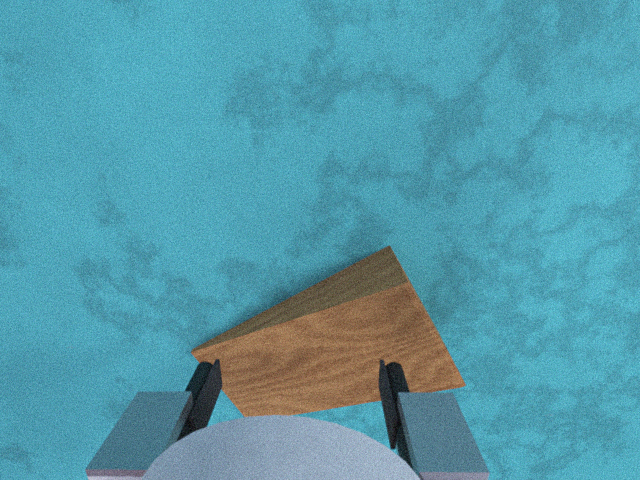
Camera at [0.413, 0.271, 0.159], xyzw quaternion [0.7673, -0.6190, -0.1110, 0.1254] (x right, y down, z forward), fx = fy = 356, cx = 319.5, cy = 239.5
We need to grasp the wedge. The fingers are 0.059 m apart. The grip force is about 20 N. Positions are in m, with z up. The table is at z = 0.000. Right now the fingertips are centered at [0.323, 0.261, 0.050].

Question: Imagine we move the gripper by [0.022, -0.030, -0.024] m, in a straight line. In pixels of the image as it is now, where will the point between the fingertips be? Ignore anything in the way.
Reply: [383, 304]

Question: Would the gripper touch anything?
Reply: Yes.
